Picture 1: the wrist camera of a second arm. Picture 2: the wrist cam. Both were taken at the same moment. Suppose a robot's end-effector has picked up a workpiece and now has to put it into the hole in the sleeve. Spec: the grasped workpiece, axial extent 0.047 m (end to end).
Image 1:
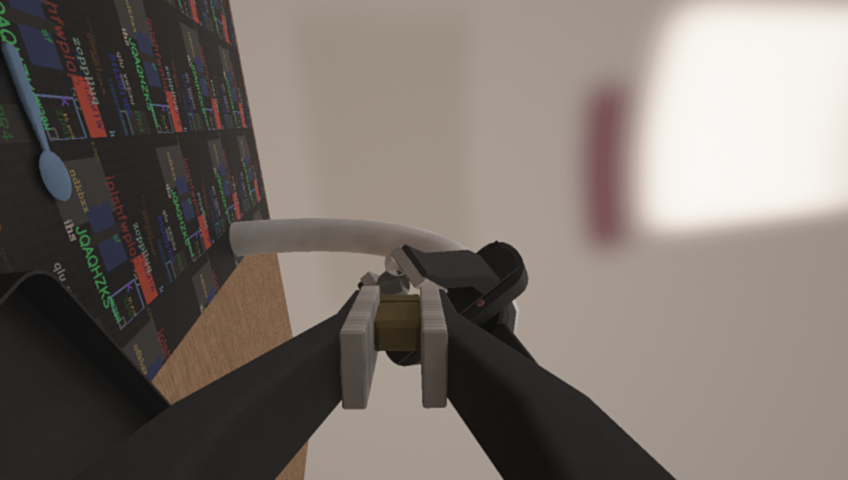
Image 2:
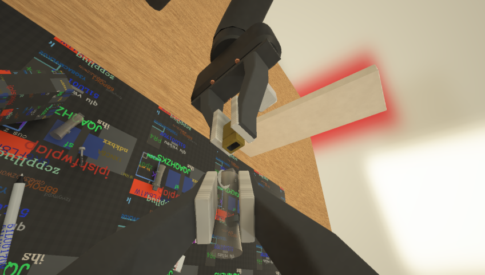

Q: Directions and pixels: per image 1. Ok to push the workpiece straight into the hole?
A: No. Roll the workpiece 17 degrees anticlockwise, as seen from its tail end. Move the workpiece 4.0 mm to the right and 0.8 mm nearer to the camera. Then slide it straight in.
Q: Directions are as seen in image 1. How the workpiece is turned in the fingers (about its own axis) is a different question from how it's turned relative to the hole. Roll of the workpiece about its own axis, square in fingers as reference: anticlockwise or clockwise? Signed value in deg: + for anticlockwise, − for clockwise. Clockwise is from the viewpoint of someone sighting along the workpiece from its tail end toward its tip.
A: 23
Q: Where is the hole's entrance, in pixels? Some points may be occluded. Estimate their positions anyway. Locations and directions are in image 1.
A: [400, 306]
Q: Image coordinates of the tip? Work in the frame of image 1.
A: [392, 290]
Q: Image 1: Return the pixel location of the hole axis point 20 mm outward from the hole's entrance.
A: [402, 289]
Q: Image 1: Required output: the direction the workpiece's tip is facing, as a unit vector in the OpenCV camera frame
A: [0.03, 0.17, -0.98]
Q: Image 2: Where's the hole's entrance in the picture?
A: [233, 146]
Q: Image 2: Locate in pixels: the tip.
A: [228, 171]
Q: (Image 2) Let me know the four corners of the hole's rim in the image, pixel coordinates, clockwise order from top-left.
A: [226, 147], [236, 141], [240, 145], [230, 151]
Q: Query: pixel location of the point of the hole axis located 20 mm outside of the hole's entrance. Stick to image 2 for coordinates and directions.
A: [233, 169]
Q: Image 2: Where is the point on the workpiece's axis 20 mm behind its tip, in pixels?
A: [227, 200]
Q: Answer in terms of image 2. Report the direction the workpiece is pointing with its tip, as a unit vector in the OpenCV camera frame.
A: [-0.04, -0.66, 0.75]
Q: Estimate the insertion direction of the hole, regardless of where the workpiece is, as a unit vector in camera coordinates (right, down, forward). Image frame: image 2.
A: [-0.04, -0.66, 0.75]
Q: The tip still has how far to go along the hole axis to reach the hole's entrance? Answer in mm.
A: 19.2 mm
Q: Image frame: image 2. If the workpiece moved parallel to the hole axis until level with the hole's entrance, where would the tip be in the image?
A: [228, 149]
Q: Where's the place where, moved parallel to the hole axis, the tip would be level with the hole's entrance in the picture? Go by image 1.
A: [389, 307]
